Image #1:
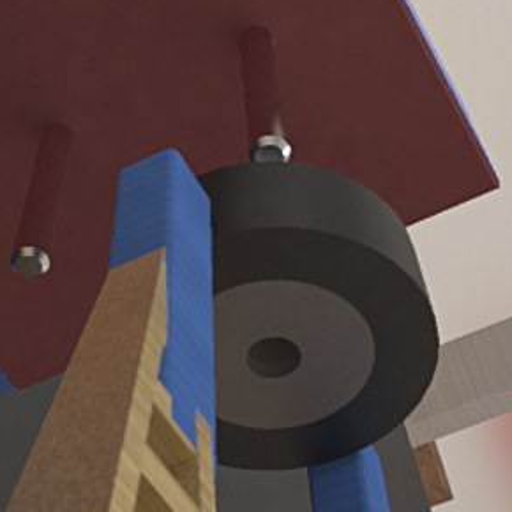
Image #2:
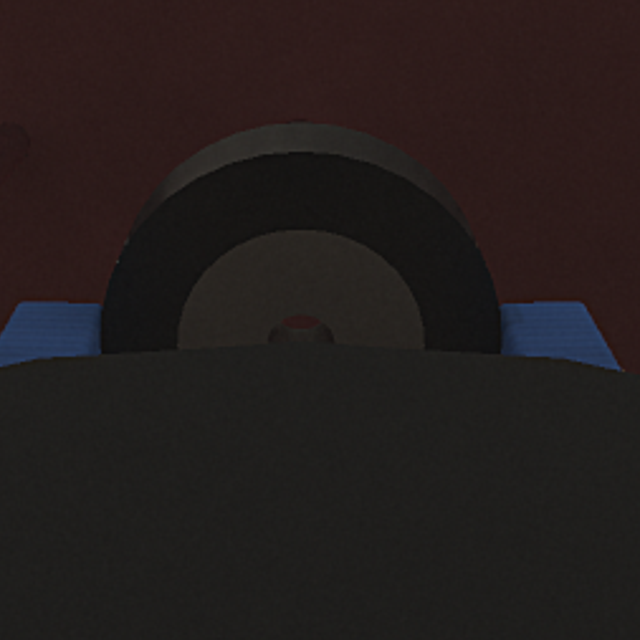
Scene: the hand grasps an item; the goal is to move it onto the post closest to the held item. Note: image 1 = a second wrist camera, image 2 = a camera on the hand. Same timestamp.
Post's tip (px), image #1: (269, 156)
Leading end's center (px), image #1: (266, 280)
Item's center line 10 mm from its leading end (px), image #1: (271, 335)
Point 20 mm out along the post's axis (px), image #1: (279, 239)
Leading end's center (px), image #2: (301, 300)
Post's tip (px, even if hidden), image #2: (299, 209)
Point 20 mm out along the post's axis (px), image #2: (299, 258)
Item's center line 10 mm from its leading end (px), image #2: (301, 333)
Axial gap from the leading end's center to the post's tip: 27 mm
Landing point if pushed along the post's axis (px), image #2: (301, 229)
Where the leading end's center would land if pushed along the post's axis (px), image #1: (255, 164)

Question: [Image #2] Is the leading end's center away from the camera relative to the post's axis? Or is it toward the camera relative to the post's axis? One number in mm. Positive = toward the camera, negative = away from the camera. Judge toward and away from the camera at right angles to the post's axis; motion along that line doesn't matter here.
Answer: -3

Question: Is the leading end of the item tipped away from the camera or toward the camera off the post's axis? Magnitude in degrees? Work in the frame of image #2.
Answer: 0°

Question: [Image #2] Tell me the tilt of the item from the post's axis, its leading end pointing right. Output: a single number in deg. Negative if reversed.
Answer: 0
